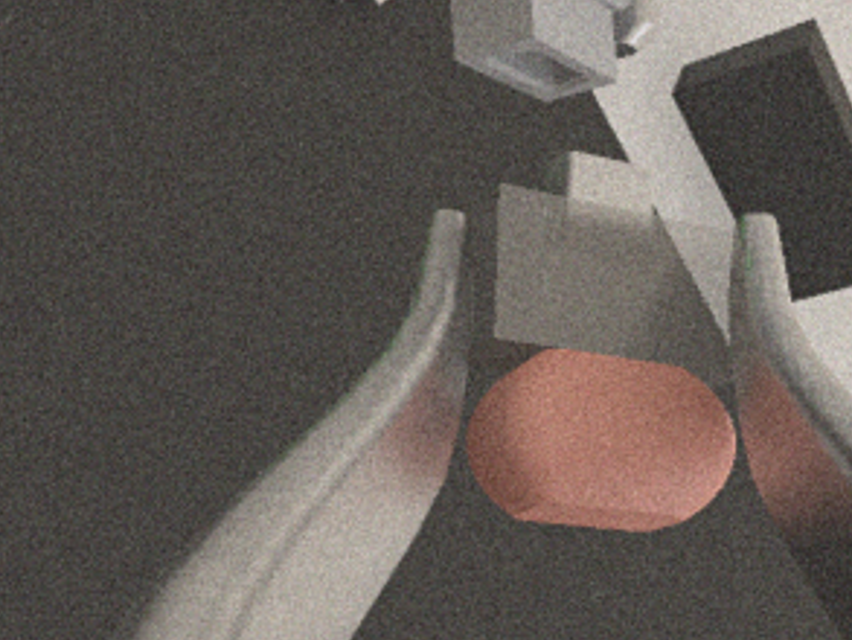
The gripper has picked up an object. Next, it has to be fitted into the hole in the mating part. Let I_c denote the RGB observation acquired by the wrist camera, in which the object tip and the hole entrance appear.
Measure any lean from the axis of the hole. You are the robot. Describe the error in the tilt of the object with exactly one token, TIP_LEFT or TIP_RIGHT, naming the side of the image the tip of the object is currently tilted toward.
TIP_RIGHT
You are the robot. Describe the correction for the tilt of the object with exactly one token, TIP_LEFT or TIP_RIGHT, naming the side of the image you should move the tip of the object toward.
TIP_LEFT
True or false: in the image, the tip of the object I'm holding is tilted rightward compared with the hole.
True
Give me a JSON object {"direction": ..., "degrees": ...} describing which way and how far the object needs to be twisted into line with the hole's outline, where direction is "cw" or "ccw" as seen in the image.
{"direction": "cw", "degrees": 35.5}
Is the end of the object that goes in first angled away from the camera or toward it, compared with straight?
away
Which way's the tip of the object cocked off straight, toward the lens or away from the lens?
Away
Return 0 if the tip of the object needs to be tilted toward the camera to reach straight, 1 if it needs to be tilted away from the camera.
0
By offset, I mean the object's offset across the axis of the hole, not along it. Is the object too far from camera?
Yes
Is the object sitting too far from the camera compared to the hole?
Yes
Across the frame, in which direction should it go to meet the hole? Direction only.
left
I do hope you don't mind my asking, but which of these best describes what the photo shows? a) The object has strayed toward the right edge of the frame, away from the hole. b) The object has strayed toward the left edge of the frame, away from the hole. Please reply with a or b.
a
